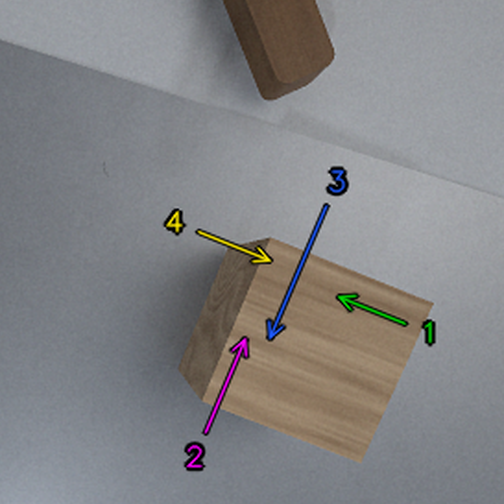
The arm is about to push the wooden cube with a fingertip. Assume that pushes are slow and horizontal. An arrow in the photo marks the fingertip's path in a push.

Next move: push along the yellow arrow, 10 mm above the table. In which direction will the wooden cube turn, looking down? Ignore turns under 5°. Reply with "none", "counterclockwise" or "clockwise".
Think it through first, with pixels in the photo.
The push goes from (198, 231) to (269, 260).
In the photo, it goes mostly right.
The center of mass is at (285, 341). Projected to the push's height, it's at (269, 335).
The push's line passes above the center of mass.
Pushing right, above the center of mass, turns it clockwise.
Answer: clockwise
